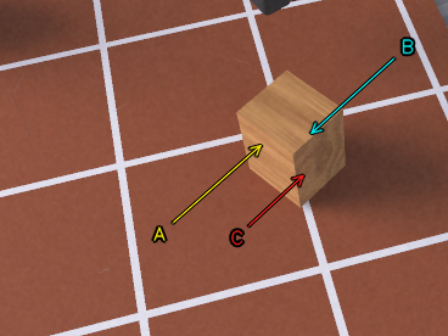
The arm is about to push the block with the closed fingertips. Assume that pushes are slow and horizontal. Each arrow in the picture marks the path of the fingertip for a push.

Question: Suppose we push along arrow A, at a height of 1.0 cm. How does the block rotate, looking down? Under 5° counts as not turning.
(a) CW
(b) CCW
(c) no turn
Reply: a
